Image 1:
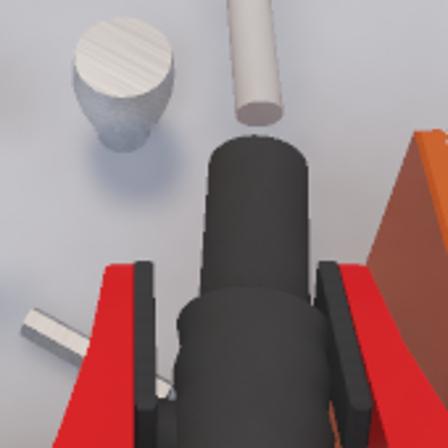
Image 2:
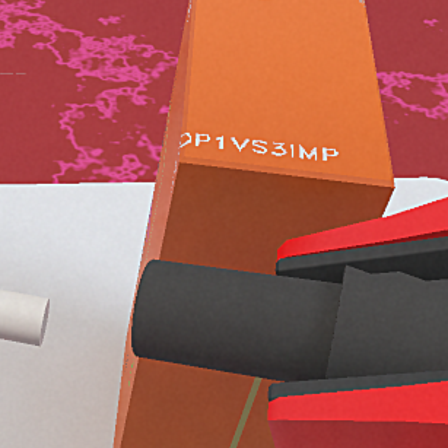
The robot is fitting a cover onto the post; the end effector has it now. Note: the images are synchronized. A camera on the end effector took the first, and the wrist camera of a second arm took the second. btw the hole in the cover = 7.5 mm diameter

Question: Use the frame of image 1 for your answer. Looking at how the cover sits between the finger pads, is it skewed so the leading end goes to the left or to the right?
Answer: right
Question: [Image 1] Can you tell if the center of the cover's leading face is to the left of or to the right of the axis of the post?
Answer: left
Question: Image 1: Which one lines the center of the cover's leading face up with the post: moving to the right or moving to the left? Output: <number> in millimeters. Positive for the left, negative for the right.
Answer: -0.8
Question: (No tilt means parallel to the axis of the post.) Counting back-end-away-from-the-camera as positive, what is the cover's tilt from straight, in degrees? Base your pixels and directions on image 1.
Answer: -9 degrees
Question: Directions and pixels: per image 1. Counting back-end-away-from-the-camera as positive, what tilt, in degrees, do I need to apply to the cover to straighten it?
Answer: 9 degrees
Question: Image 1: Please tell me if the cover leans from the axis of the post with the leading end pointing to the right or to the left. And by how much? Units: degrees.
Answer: 5° right
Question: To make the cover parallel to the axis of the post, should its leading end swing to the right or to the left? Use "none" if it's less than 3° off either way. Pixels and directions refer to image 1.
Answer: left
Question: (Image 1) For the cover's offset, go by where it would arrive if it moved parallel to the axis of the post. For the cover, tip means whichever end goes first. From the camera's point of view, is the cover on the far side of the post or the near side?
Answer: The near side
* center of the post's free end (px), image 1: (259, 114)
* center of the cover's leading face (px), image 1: (258, 166)
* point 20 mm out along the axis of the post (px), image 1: (271, 243)
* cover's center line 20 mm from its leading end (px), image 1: (254, 302)
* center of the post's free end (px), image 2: (44, 322)
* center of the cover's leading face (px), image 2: (143, 307)
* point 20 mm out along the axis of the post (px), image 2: (186, 348)
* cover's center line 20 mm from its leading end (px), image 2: (301, 331)
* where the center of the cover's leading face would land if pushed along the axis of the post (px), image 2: (45, 290)
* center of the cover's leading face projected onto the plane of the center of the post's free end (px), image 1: (250, 82)
